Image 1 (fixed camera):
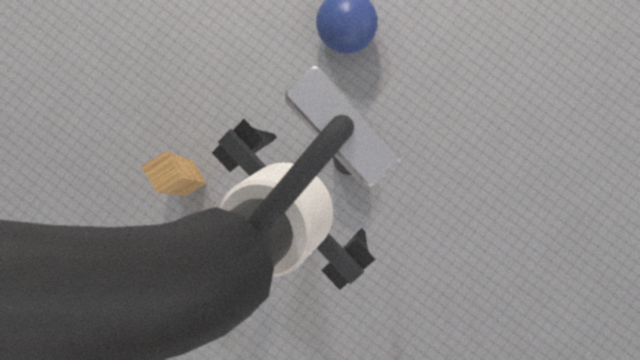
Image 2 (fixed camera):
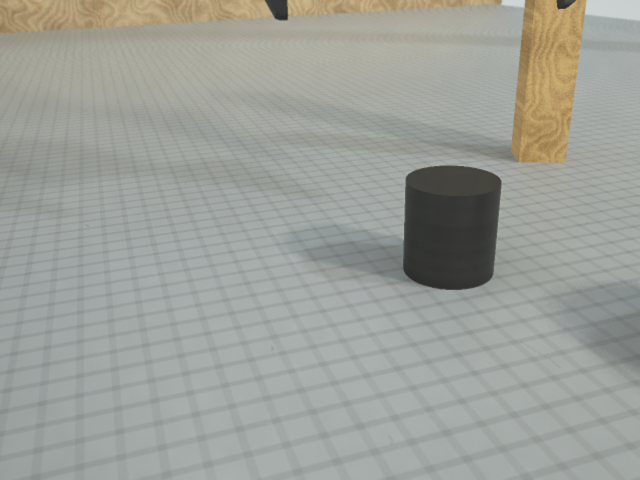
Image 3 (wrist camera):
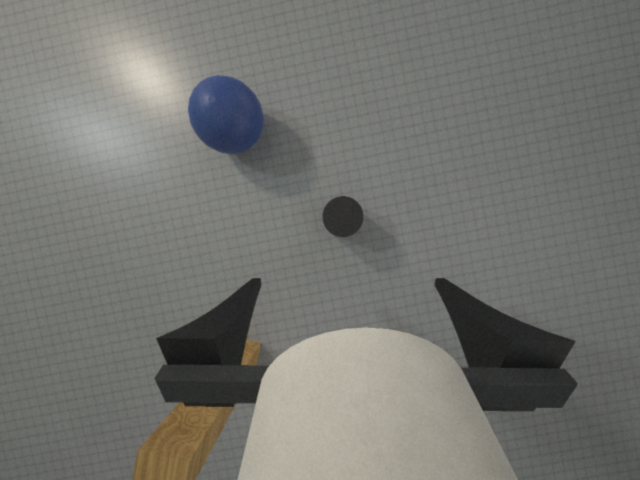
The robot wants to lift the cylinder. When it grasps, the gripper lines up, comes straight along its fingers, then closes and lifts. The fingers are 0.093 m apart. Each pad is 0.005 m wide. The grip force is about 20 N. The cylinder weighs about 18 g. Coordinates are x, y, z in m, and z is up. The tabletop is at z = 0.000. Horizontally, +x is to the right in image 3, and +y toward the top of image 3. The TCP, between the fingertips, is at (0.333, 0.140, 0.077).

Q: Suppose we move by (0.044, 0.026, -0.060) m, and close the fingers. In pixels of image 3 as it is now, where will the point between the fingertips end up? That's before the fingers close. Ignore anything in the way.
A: (400, 232)

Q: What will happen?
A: A finger hits the cylinder on the way in.

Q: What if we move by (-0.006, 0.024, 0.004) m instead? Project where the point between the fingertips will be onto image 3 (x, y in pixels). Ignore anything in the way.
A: (335, 236)

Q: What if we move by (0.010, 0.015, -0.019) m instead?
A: (360, 251)
